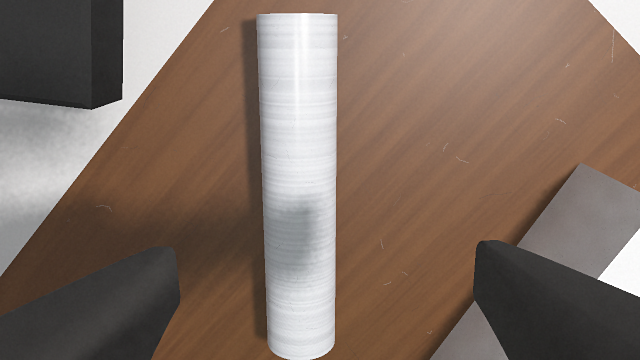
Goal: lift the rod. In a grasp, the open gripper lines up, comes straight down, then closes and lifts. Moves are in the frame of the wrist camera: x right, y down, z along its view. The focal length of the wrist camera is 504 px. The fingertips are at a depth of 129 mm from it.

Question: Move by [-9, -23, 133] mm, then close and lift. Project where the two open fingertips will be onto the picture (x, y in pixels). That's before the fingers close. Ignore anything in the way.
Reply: [232, 182] and [377, 179]

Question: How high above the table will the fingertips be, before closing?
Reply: 15 mm

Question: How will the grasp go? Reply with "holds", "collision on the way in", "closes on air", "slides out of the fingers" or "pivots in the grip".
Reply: holds

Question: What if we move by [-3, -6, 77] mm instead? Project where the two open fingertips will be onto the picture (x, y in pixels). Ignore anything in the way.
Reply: [223, 224] and [408, 220]

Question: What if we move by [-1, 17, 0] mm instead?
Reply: [174, 343] and [471, 338]

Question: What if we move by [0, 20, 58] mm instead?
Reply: [222, 298] and [426, 295]

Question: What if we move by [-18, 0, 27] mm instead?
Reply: [144, 258] and [388, 254]

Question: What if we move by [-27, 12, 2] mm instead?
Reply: [77, 318] and [370, 313]

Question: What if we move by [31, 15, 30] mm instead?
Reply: [303, 305] and [544, 300]

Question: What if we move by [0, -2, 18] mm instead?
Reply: [195, 257] and [455, 252]
